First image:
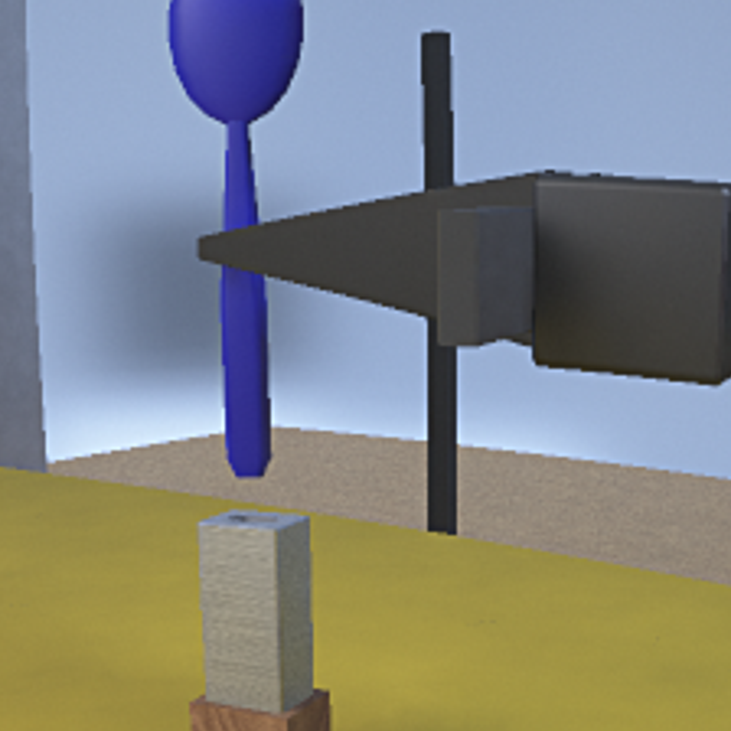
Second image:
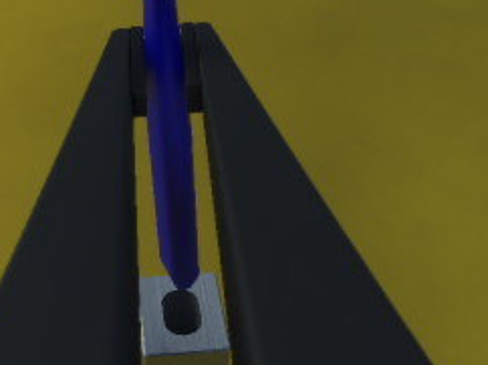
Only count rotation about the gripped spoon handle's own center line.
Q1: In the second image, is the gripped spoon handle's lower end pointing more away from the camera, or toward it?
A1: Away
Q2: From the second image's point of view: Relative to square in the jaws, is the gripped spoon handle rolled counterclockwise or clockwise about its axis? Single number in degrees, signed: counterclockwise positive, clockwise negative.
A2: 19
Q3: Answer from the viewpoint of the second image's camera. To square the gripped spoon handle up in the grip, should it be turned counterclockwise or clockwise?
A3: Clockwise
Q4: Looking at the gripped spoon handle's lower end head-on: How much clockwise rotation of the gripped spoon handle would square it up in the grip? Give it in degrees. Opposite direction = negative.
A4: -19
